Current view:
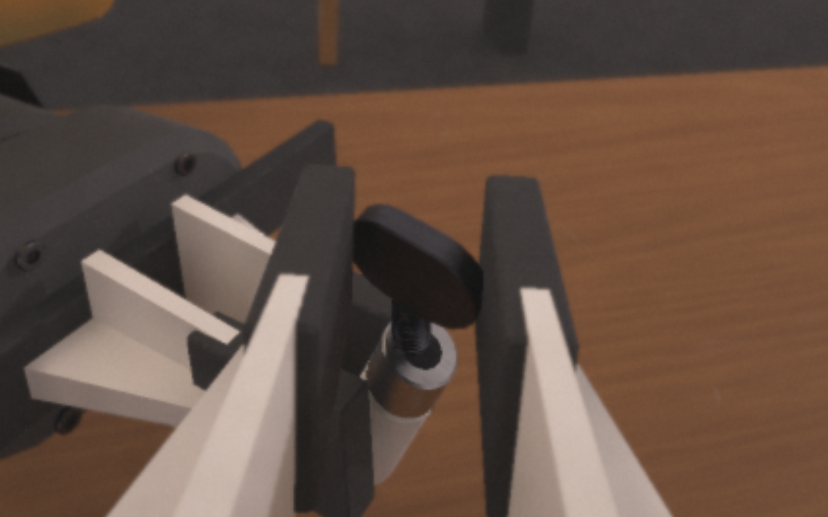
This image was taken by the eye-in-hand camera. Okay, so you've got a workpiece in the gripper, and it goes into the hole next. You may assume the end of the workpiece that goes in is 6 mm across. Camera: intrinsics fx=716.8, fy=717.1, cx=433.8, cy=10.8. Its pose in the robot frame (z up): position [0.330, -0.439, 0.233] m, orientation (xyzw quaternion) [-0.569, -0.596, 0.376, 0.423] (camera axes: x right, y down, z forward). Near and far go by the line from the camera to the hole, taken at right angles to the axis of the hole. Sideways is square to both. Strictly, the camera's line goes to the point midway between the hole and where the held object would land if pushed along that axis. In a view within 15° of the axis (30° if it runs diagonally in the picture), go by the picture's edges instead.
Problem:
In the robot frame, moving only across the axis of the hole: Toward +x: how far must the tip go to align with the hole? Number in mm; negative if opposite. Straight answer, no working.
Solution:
0
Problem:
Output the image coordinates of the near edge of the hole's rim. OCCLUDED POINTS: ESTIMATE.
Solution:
(411,365)
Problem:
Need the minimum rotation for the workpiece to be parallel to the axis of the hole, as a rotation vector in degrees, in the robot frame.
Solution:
[-17, -4, 4]
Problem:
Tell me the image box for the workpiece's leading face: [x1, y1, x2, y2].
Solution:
[390, 319, 430, 357]
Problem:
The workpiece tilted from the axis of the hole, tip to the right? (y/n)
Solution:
Yes
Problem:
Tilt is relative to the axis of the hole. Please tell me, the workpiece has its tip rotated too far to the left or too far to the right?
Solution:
Too far to the right.
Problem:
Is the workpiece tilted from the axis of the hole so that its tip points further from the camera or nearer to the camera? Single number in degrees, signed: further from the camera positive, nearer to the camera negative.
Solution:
11
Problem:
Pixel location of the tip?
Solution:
(410,337)
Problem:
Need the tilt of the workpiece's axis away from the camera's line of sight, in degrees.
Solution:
31 degrees
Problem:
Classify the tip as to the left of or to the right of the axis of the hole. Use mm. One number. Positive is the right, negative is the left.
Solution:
-2
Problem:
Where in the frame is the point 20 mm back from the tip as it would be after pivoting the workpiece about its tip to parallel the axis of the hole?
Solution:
(459,249)
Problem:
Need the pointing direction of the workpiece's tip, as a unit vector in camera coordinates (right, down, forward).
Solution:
[-0.05, 0.82, 0.57]
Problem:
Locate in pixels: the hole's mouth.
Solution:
(421,348)
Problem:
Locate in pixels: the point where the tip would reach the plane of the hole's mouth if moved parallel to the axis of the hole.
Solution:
(408,341)
